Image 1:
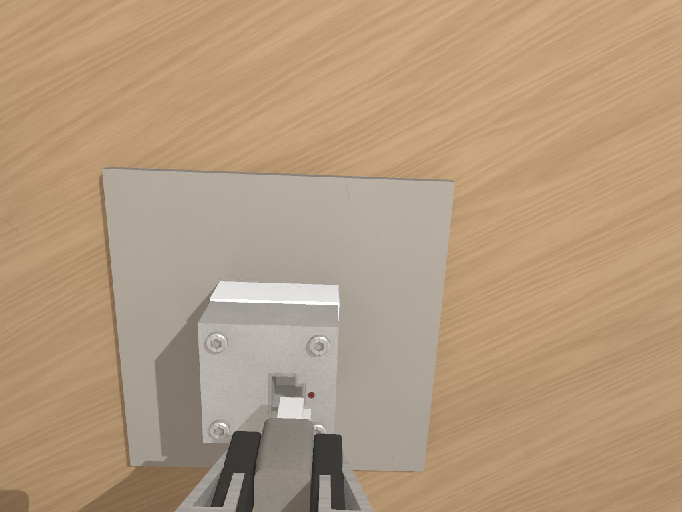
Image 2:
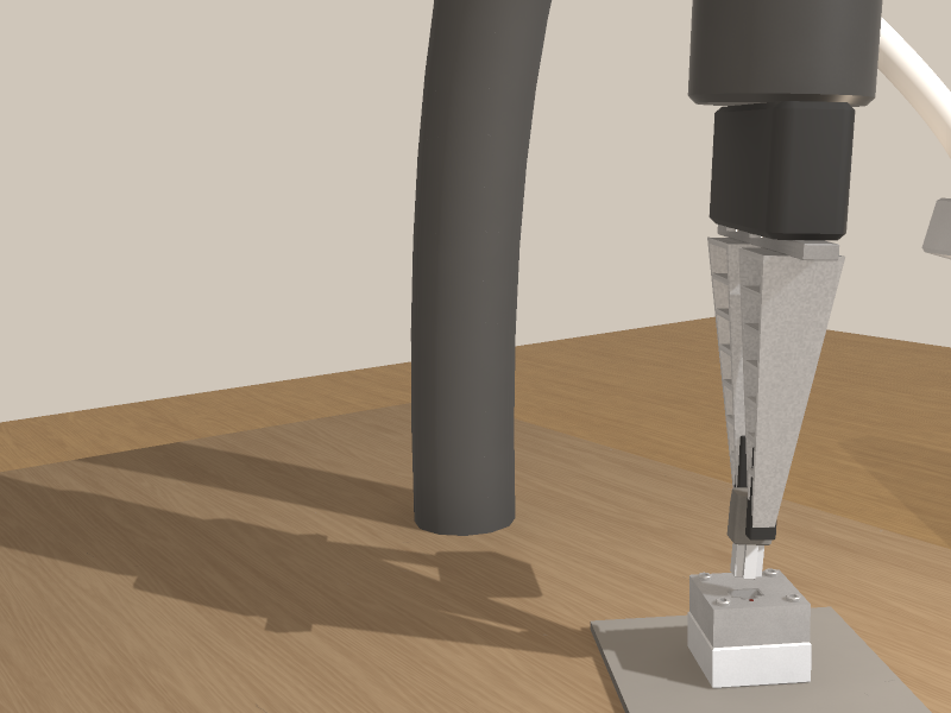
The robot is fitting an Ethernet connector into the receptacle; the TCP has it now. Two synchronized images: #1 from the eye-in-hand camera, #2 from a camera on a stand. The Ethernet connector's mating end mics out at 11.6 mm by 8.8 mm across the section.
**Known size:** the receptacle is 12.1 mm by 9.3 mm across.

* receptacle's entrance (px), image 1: (283, 394)
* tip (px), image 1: (291, 415)
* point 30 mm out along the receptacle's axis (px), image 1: (273, 461)
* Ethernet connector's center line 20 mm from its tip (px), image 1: (286, 457)
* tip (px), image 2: (745, 574)
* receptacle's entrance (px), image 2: (745, 593)
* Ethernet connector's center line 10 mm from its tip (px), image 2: (747, 551)
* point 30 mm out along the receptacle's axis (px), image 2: (746, 525)
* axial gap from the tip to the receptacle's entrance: 9.6 mm
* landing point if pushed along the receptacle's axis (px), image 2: (745, 595)
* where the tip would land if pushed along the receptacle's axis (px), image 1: (293, 396)

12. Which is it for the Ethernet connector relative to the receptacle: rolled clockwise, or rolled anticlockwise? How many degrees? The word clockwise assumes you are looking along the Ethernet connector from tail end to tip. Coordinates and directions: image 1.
1° clockwise

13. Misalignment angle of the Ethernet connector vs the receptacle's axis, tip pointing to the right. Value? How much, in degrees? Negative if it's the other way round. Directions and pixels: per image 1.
0

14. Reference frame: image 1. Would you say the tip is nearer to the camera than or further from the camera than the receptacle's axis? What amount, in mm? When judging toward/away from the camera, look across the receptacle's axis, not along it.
0.6 mm further

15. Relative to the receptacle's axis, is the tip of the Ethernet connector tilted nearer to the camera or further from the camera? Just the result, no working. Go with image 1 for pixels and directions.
further

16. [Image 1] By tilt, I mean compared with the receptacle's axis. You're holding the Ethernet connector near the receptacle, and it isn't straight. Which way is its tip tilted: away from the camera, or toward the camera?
away

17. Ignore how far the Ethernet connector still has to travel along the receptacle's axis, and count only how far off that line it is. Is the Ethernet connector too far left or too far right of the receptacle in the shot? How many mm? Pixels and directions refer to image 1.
Right, 3.3 mm

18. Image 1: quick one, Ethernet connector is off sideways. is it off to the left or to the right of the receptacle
to the right
